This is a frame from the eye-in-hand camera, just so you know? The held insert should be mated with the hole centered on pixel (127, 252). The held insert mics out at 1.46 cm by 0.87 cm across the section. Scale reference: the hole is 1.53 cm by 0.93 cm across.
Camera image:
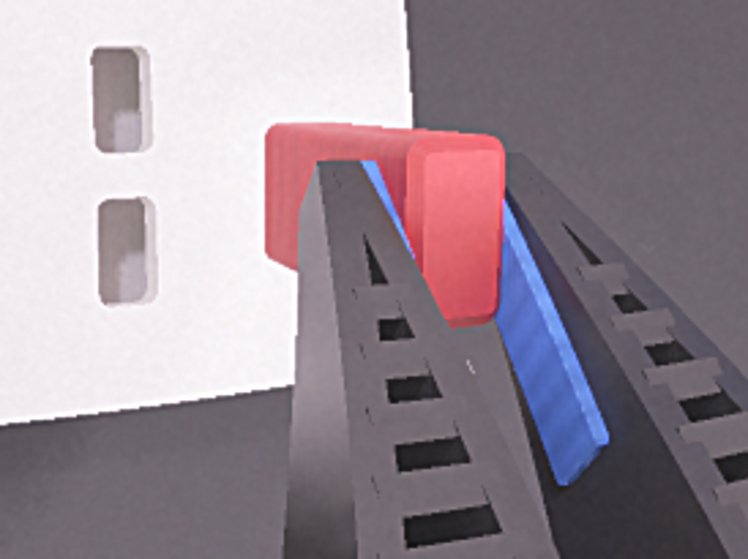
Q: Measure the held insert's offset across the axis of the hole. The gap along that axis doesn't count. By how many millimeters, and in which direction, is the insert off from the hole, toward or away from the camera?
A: 1.2 mm toward the camera
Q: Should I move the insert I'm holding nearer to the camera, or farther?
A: I should move it farther.
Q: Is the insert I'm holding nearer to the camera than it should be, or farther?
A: It's nearer than it should be.
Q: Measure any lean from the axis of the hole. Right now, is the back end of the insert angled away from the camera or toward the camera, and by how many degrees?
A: Toward the camera, 14 degrees
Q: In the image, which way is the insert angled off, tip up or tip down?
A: Tip up
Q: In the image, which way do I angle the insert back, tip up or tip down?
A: Tip down
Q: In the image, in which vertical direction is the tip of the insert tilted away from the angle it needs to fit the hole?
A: Up
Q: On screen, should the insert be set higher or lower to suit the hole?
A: lower
